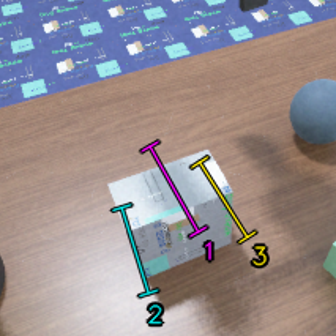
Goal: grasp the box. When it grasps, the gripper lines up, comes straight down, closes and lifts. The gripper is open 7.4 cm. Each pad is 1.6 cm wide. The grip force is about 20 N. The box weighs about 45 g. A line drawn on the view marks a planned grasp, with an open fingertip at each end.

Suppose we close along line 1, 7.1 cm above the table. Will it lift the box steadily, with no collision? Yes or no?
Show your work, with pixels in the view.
Open fingertips: [150, 146] and [198, 231]
Way in: clear.
Between the pads: nothing. They close 0.4 cm short of it.
Answer: No
